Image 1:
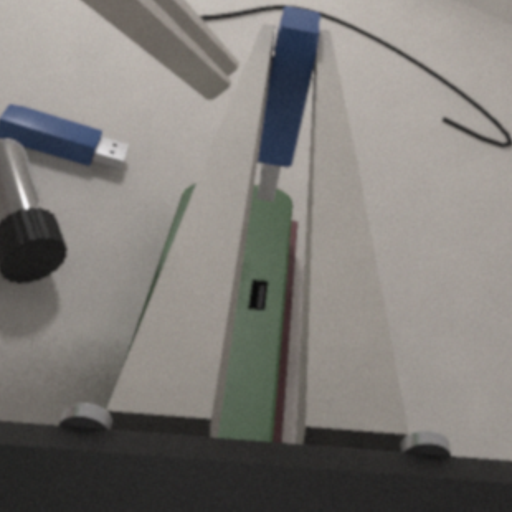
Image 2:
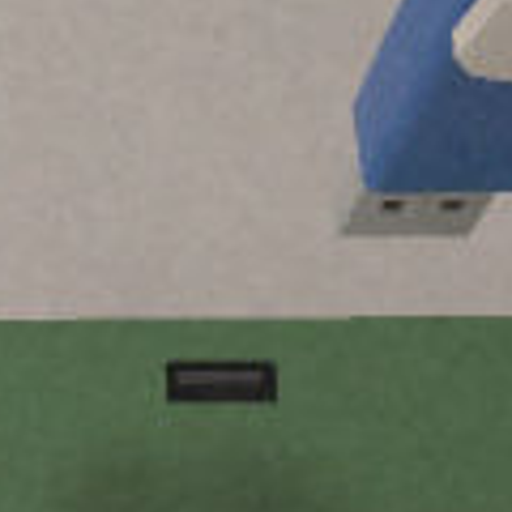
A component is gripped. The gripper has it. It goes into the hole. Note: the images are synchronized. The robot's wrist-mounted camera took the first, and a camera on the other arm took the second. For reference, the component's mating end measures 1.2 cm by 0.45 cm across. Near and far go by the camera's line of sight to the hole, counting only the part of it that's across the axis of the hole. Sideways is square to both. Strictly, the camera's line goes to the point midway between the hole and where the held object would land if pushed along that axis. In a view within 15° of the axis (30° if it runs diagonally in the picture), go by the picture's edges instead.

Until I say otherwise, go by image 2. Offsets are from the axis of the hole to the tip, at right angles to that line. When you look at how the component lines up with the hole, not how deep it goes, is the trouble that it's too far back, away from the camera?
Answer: Yes
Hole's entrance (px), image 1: [258, 294]
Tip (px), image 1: [266, 187]
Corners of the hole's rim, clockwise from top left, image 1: [252, 279], [268, 280], [264, 310], [247, 309]
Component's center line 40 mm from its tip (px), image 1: [294, 54]
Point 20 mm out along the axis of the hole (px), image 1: [262, 243]
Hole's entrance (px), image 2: [221, 382]
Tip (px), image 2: [400, 216]
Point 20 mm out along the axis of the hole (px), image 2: [254, 319]
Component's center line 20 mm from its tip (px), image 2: [470, 93]
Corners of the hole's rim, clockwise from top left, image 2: [164, 361], [275, 360], [278, 403], [166, 404]
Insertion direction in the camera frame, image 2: [0.03, 0.27, 0.96]
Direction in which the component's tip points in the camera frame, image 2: [0.00, 0.36, 0.93]
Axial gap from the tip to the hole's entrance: 45.8 mm
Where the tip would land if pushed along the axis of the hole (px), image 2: [294, 381]
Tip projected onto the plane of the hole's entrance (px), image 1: [255, 315]
